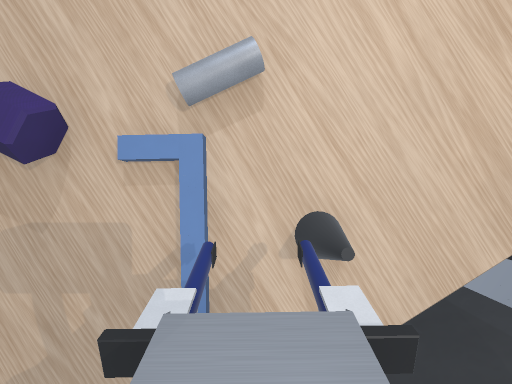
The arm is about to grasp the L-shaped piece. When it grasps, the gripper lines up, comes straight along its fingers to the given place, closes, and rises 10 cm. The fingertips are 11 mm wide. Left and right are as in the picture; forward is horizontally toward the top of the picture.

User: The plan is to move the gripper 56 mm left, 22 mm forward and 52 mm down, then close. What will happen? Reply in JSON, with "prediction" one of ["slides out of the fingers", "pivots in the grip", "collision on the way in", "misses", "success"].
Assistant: {"prediction": "success"}

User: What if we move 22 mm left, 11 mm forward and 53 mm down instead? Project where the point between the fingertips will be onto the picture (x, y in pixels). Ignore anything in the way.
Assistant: [230, 223]

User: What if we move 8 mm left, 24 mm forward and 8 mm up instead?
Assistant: [243, 212]

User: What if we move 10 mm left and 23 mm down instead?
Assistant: [243, 242]

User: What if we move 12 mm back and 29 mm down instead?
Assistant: [256, 256]
